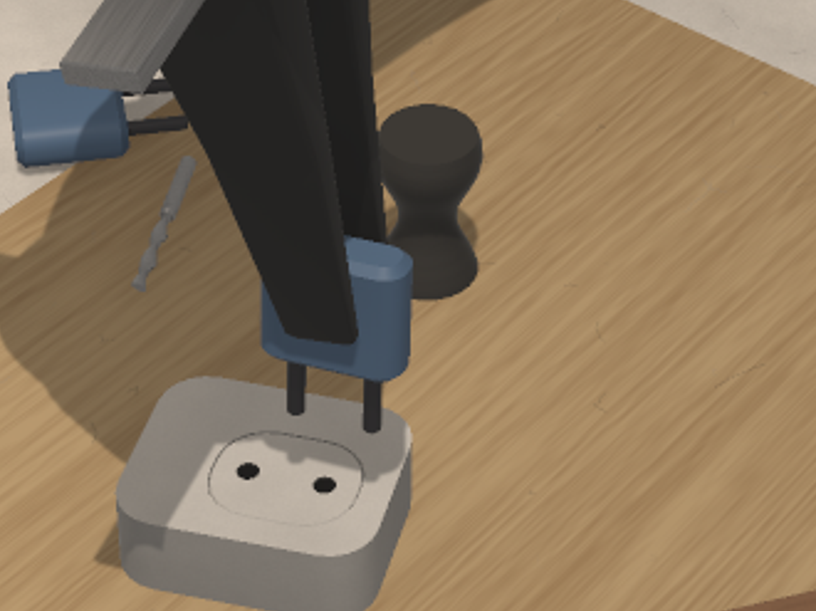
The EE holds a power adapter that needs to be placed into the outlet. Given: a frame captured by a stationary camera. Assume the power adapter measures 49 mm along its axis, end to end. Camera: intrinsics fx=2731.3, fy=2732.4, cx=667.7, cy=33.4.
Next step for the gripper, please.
Swing the power adapter's tail end 6.7° toward the viewer, pivoting on its tip. Turn it 5.4° anticlockwise, as seen from its tail end. Shift the power adapter 11.5 mm to the left and 3.5 mm away from the viewer. Then push it straight in.

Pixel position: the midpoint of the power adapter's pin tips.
[333, 420]

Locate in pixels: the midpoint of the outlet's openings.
[286, 478]

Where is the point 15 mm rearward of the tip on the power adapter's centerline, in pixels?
[334, 368]

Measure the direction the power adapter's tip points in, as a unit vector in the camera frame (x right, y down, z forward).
[-0.07, 0.88, 0.48]

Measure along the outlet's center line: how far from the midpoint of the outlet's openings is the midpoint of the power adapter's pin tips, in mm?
21.7 mm

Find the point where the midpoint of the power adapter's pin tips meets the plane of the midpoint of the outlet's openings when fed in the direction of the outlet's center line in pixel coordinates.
[334, 486]

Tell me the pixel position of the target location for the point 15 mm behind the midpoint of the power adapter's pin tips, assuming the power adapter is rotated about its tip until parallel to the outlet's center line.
[333, 373]
